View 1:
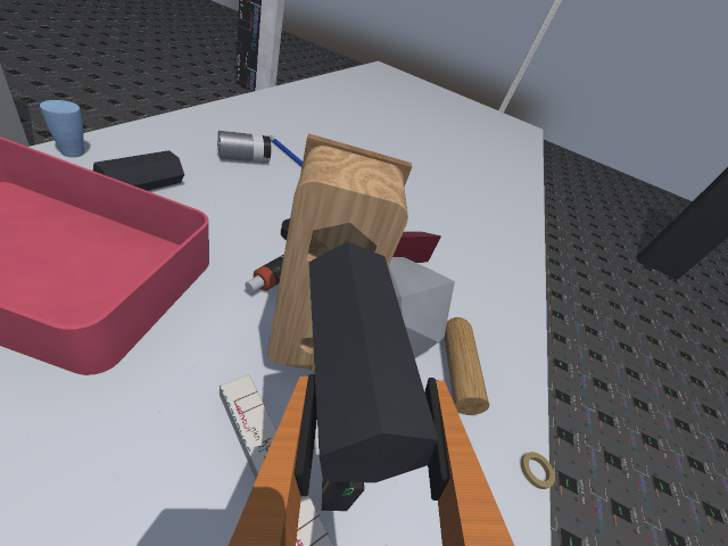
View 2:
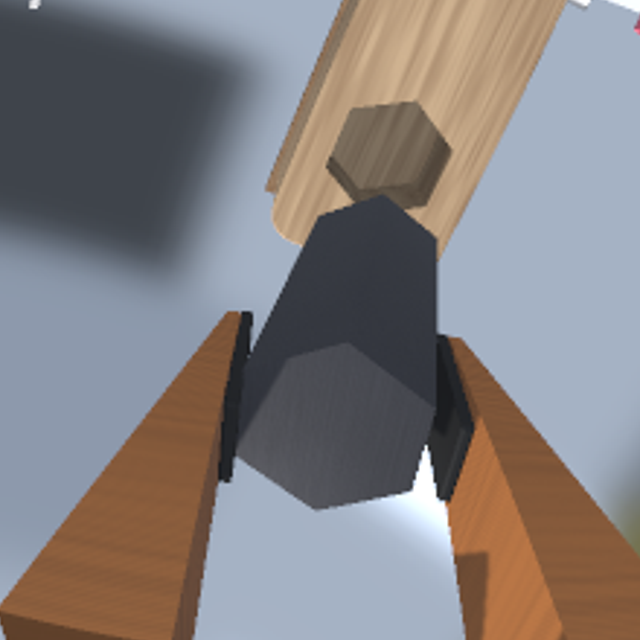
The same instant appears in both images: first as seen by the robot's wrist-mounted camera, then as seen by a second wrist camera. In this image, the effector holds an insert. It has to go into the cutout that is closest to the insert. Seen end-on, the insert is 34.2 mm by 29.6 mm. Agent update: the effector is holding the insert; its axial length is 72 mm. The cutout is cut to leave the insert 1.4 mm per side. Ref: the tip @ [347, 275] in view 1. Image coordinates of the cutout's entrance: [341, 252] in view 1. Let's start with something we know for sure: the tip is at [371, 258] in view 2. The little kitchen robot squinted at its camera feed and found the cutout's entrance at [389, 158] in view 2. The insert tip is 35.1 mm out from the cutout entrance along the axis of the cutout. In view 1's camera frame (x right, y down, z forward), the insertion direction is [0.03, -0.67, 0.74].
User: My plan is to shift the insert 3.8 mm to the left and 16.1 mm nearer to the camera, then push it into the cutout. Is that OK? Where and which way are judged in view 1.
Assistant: Not yet. That move goes the wrong way. Tilt the insert's rear end 10° to the left, pivoting on its tip. Roll it 14° clockwise, as seen from its rear end. Move the insert 3.8 mm to the left and 16.1 mm further from the camera. Then push it straight in.
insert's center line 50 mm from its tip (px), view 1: [365, 386]
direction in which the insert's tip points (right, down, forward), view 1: [-0.14, -0.69, 0.71]
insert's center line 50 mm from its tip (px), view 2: [347, 362]
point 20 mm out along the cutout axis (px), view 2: [397, 181]
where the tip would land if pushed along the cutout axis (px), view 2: [363, 207]
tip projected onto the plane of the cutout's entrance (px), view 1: [351, 226]
